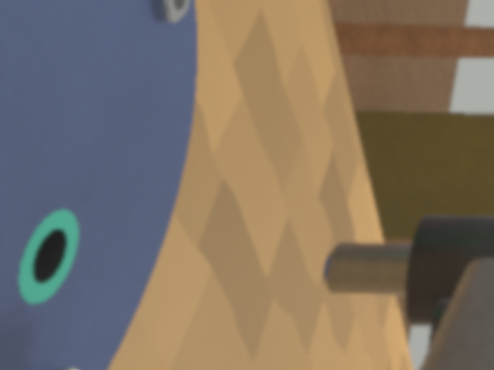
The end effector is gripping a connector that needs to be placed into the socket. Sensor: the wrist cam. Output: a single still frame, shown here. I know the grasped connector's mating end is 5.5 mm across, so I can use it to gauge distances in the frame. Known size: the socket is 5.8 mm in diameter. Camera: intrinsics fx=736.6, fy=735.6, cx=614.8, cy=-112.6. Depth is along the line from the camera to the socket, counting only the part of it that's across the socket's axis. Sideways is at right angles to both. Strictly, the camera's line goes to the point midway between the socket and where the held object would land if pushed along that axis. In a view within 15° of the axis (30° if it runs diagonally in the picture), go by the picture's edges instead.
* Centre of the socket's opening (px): (50, 255)
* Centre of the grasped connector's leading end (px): (330, 267)
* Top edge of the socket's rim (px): (58, 228)
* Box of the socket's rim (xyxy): [32, 228, 66, 283]
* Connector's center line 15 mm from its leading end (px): (453, 269)
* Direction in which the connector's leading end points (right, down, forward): [-1.00, -0.01, 0.03]
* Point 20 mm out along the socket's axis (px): (228, 256)
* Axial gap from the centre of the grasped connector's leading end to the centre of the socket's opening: 31.0 mm
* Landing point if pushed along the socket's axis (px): (61, 266)
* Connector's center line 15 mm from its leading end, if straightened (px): (455, 268)
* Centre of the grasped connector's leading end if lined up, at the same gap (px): (325, 257)
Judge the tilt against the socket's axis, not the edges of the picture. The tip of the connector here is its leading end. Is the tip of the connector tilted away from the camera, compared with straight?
Yes
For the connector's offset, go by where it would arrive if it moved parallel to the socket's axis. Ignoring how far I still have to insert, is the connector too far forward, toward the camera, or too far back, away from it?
It's too far back.
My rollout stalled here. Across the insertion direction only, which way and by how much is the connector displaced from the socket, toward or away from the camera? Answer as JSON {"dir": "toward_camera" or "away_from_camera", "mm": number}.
{"dir": "away_from_camera", "mm": 3.0}
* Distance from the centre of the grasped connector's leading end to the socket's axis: 3.2 mm
